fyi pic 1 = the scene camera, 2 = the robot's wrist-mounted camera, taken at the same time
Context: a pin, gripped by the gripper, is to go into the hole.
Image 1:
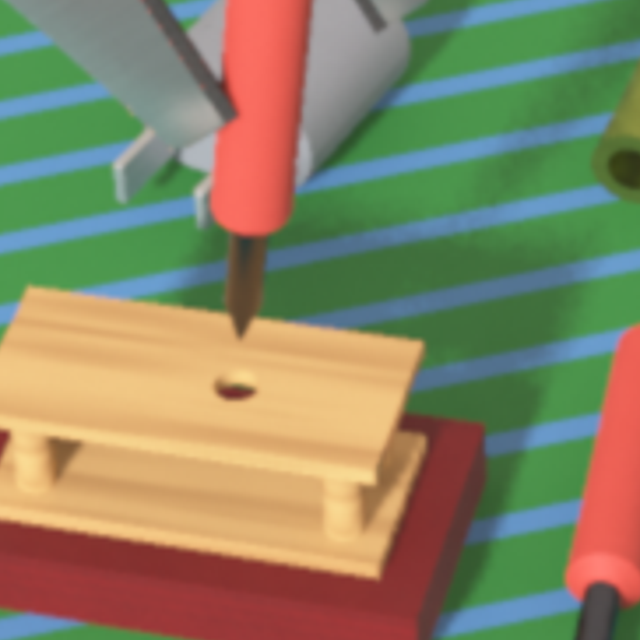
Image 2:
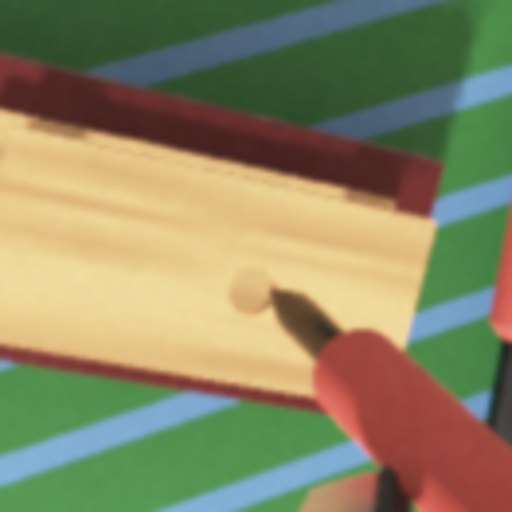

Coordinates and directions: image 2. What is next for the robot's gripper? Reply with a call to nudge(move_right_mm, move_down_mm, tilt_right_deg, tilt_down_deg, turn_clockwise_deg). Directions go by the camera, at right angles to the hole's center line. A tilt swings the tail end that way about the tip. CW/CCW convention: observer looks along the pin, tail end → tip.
nudge(-0.8, 1.5, -6, -9, 0)
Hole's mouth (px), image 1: x=236, y=385
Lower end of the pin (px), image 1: x=240, y=338
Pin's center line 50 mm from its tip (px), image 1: x=266, y=41
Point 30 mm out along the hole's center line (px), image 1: x=222, y=190
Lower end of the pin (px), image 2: x=272, y=289
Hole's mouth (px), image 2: x=252, y=290
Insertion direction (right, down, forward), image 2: [-0.37, -0.23, 0.90]
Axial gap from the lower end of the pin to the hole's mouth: 6 mm
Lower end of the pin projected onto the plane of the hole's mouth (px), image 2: x=259, y=277
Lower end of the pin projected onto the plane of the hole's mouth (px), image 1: x=242, y=377
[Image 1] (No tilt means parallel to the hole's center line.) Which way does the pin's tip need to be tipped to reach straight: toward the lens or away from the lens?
Toward the lens, by 9°.
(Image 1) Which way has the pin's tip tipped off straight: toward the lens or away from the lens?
Away from the lens, by 9°.
